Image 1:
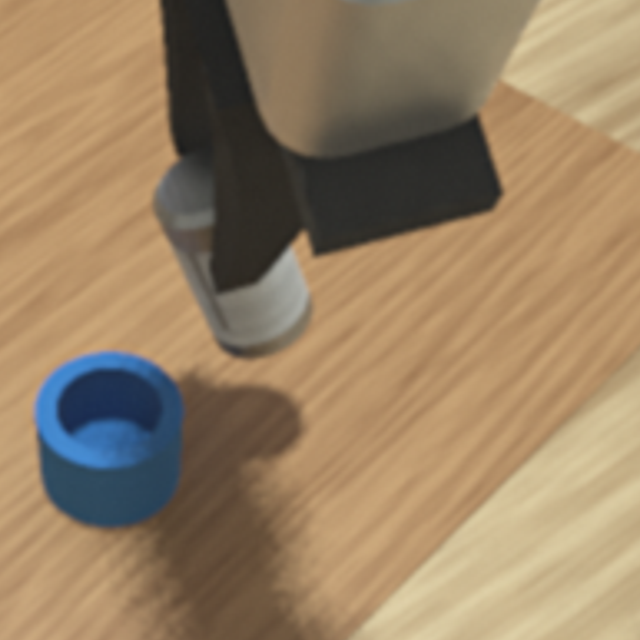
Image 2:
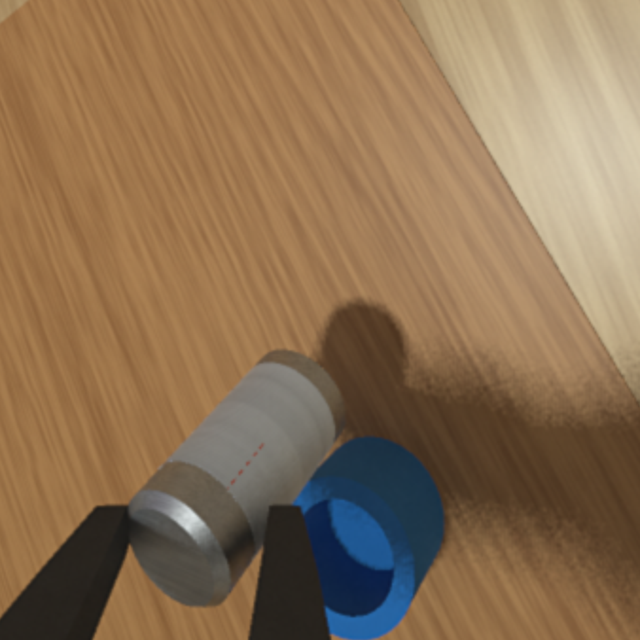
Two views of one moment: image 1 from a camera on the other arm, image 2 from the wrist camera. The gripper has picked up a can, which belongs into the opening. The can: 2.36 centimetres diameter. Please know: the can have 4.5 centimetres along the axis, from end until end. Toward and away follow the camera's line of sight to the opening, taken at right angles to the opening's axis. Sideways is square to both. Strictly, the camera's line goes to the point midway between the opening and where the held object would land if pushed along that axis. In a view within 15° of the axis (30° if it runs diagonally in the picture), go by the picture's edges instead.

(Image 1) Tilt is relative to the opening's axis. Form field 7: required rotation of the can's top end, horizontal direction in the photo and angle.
Right, 21°

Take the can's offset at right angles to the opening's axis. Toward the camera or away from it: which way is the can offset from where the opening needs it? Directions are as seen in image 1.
Away

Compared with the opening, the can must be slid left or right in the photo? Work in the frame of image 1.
Left
